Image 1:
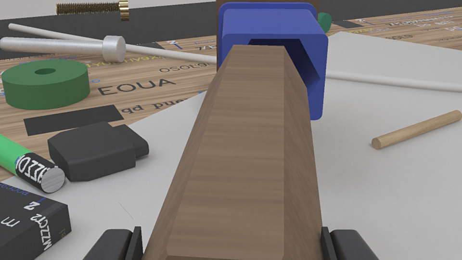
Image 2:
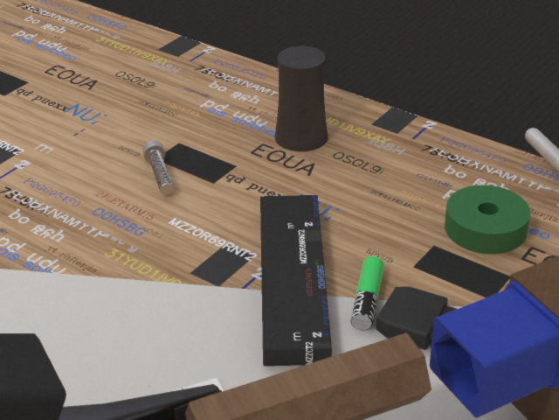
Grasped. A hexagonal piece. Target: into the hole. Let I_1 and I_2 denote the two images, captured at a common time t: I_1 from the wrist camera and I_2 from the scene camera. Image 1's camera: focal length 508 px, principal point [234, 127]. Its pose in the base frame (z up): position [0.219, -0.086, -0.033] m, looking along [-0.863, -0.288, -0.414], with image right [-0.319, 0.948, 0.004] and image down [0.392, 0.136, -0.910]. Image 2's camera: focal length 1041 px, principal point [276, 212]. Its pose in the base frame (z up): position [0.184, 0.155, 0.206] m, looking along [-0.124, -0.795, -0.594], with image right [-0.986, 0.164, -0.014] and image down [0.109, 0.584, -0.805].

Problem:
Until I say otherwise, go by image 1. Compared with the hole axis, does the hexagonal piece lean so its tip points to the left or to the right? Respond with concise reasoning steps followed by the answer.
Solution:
Tip at [257, 85]
50 mm back along its center line: [245, 173]
If it were straight, that would be at [269, 173]
The difference has a component of 23.5 px to the left
At about 5.13 px/mm, that's 23.5 / 5.13 = 4.6 mm
Its back end leans asin(4.6 / 50) = 5° that way, so its tip points to the right
So: right
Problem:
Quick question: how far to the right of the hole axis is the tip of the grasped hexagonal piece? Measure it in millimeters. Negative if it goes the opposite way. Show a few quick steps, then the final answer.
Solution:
Tip at [257, 85], hole at [273, 78]
Gap along the axis ≈ 15.6 mm
Pushed straight in, it lands at [255, 68]
Its miss has a component of 16.3 px to the left
Scale that way ≈ 3.2 px/mm
Offset = 16.3 / 3.2 = 5.1 mm
So: -5.1
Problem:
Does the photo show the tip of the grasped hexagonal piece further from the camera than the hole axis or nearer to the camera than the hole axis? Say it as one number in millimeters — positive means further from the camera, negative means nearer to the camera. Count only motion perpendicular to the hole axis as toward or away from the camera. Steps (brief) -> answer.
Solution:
Image 1: tip at [257, 85], hole at [273, 78]
Image 2: tip at [414, 366], hole at [455, 367]
Let g be the gap along the axis, d the offset away from image 1's camera, and s the offset to the right in image 1
s ≈ -5.1 mm
In image 1 it looks 0.9 mm out along the axis: 0.33 g + 0.94 d + 0.04 s = 0.9
In image 2 it looks 14.3 mm out along the axis: 0.88 g + 0.31 d - 0.36 s = 14.3
Solving: g = 15.7 mm, d = -4.3 mm
So: -4.3
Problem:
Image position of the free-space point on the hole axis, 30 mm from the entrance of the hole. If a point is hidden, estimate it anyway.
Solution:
[282, 116]
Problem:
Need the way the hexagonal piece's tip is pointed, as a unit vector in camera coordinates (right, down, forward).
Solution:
[0.09, -0.42, 0.90]
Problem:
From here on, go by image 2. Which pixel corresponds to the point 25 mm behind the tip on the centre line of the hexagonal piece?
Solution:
[356, 385]
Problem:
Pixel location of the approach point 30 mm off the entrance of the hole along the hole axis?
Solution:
[391, 395]
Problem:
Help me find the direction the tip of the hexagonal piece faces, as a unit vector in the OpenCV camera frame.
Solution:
[0.92, -0.25, 0.30]
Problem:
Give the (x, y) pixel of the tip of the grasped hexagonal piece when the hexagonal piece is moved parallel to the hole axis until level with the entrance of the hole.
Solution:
[447, 352]
